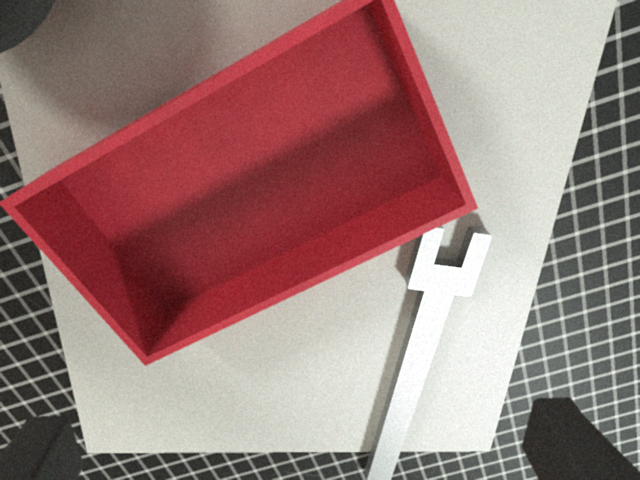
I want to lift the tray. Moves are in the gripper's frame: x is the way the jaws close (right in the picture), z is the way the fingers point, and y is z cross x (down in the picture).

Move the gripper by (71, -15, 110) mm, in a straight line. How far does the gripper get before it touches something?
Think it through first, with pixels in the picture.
Path of the gripper's tip: (306, 431) to (482, 173)
Height above the table: 156 mm to 45 mm
Nothing is in the way.
Answer: All the way
